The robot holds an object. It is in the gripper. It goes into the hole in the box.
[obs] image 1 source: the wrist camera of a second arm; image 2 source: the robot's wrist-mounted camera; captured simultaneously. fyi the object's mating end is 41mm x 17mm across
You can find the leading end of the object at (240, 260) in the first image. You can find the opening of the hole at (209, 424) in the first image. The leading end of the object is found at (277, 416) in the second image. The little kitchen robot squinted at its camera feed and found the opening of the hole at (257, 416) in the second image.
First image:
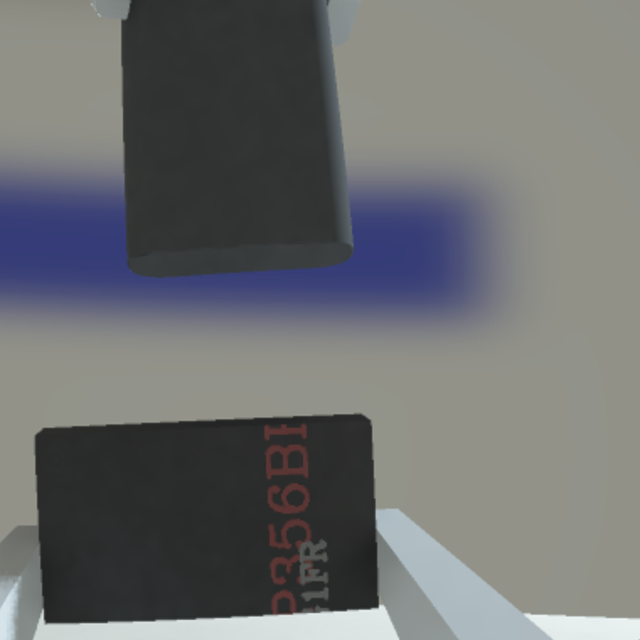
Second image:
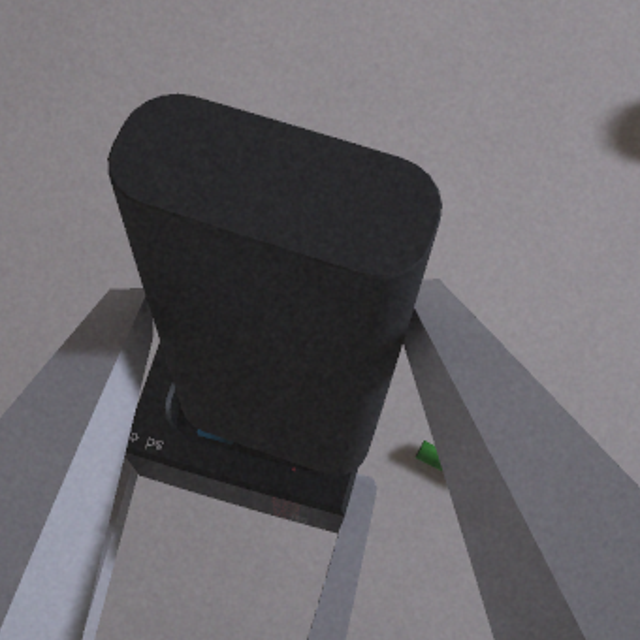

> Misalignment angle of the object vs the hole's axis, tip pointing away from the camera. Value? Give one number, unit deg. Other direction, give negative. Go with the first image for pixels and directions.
-2
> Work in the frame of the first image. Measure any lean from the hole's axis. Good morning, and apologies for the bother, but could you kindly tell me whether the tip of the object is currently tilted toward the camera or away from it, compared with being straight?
Toward
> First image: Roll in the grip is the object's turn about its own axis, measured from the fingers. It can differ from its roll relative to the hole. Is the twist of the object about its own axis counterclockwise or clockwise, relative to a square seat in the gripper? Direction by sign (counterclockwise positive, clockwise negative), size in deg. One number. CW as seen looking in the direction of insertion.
-22
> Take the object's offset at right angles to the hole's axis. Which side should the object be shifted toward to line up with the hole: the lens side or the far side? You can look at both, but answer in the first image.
the far side
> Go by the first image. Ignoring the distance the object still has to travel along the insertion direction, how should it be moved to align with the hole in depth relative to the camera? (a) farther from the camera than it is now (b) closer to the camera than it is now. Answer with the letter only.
a
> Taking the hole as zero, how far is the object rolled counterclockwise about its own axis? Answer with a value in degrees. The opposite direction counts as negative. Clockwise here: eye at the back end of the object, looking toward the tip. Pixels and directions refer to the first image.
-4
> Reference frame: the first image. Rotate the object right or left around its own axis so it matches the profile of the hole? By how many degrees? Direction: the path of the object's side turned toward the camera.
4 degrees right
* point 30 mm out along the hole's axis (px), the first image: (202, 265)
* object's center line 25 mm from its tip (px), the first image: (232, 135)
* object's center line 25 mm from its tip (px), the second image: (276, 377)
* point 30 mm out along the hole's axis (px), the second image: (253, 381)
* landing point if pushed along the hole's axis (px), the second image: (278, 446)
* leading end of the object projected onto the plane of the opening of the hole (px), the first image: (248, 421)
